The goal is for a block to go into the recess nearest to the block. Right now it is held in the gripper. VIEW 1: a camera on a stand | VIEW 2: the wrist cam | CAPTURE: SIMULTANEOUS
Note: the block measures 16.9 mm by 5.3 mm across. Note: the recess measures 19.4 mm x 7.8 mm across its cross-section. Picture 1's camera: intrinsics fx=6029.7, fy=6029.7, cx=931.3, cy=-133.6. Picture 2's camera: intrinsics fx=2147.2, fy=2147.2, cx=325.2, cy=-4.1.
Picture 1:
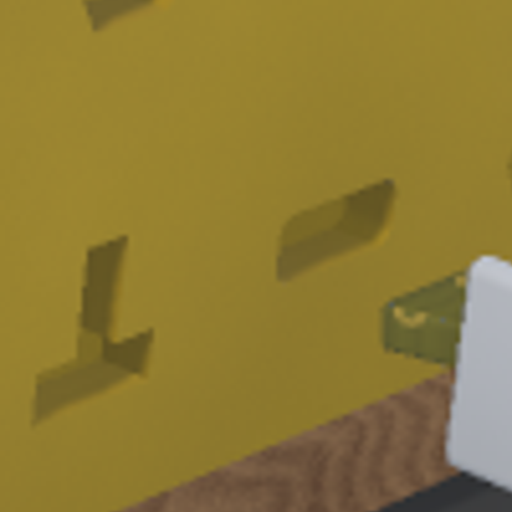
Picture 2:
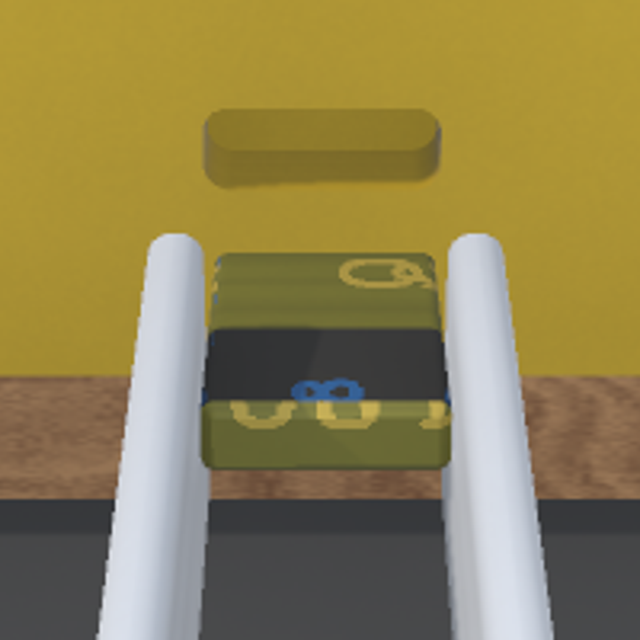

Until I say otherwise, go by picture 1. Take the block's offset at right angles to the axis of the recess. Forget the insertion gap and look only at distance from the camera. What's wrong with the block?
Too far from the camera.

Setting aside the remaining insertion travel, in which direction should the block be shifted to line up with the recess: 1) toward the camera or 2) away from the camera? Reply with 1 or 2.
1

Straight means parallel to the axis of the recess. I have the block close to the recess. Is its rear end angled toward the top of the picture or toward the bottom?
Top

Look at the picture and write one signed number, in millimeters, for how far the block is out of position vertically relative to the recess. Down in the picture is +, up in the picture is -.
+3.6 mm

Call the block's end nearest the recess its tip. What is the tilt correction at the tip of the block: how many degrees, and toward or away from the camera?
3.5° toward the camera

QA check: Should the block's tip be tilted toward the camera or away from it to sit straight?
The tip should be tilted 3.5° toward the camera.
